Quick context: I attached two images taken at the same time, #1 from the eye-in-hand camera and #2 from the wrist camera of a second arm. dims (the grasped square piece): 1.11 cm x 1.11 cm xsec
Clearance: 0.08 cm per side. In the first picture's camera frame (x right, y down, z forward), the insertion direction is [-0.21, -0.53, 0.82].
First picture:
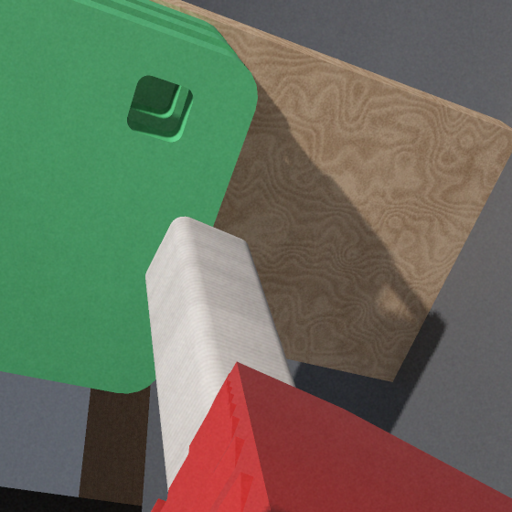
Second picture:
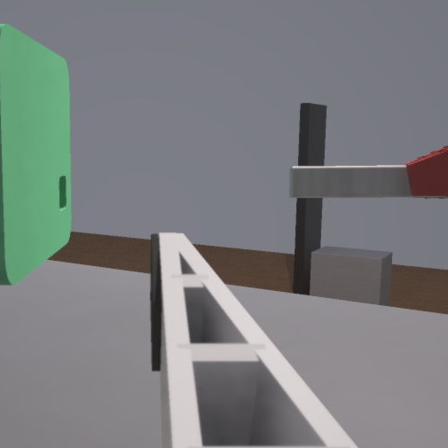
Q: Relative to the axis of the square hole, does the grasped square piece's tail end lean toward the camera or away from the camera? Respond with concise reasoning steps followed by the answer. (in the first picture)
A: If it were straight, the grasped square piece would be seen about 27° from end-on
It's seen about 29° from end-on
Its tail end leans 29 - 27 = 2° away from the camera, so its tip points toward the camera
So: away
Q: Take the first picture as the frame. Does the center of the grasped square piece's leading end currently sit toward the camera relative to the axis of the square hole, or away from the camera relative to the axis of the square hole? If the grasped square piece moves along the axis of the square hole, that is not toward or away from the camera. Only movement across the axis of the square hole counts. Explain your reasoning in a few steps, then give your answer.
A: The first picture: tip at (197, 263), square hole at (160, 109)
The second picture: tip at (290, 182), square hole at (62, 192)
Let g be the gap along the axis, d the offset away from the first picture's camera, and s the offset to the right in the first picture
s ≈ -2.1 mm
In the first picture it looks 19.7 mm out along the axis: 0.28 g + 0.96 d + 0.02 s = 19.7
In the second picture it looks 83.4 mm out along the axis: 0.98 g - 0.16 d + 0.13 s = 83.4
Solving: g = 84.7 mm, d = -4.1 mm
So: toward
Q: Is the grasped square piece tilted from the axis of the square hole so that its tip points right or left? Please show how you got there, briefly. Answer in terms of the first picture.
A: Tip at (197, 263)
20 mm back along its center line: (215, 349)
If it were straight, that would be at (221, 342)
The difference has a component of 7.7 px left
At about 9.03 px/mm, that's 7.7 / 9.03 = 0.9 mm
Its tail end leans asin(0.9 / 20) = 3° that way, so its tip points right
So: right
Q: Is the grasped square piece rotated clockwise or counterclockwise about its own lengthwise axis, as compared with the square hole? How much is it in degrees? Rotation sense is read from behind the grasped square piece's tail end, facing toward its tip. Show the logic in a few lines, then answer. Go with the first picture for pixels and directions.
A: Across its tip, its midline runs from (158, 248) to (234, 278)
Matched to the square hole, that would run from (156, 252) to (236, 274)
So it's rolled about 7° clockwise
So: clockwise, 7°
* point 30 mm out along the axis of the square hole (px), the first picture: (175, 154)
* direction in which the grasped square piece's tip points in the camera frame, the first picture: [-0.18, -0.56, 0.81]
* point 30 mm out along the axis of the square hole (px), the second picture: (142, 193)
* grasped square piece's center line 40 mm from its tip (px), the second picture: (404, 181)
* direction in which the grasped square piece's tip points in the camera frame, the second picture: [-0.99, 0.00, 0.14]
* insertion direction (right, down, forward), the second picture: [-1.00, -0.01, 0.09]
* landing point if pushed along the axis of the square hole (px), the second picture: (64, 180)
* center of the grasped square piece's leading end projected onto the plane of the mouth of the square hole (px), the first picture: (144, 92)
